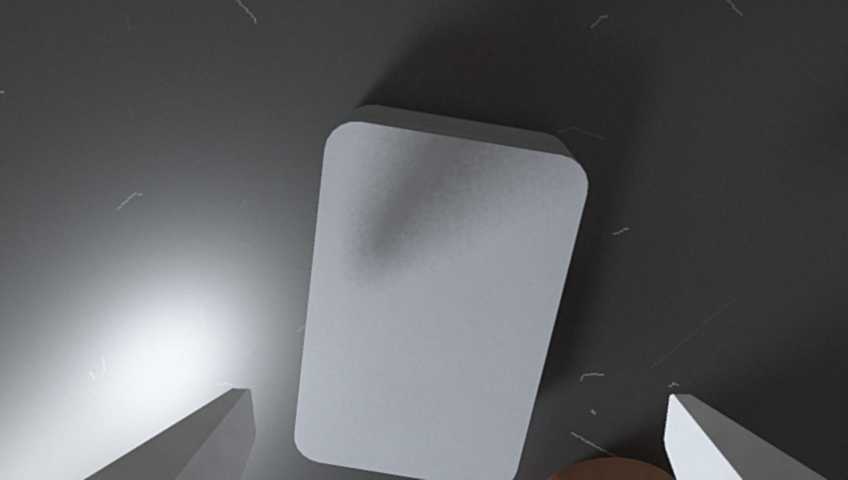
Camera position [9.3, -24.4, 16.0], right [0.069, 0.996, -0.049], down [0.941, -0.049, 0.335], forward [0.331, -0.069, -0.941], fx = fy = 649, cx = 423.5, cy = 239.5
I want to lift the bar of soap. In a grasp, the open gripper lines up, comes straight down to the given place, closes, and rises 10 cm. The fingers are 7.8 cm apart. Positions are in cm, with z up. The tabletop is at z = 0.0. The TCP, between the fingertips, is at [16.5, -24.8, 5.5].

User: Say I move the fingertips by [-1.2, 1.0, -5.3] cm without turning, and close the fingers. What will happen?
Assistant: A finger hits the bar of soap on the way in.
